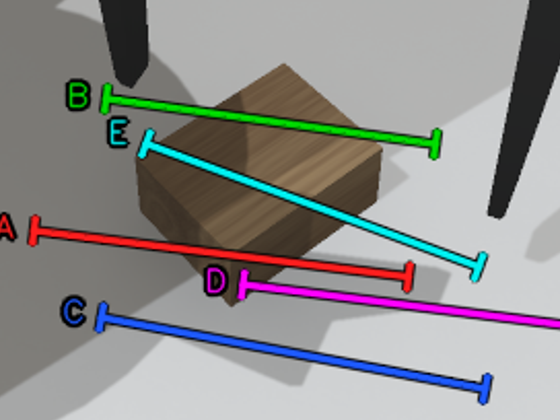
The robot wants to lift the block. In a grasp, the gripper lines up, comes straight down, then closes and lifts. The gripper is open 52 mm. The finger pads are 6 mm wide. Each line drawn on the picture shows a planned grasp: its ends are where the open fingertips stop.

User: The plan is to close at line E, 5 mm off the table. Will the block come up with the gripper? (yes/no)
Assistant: yes
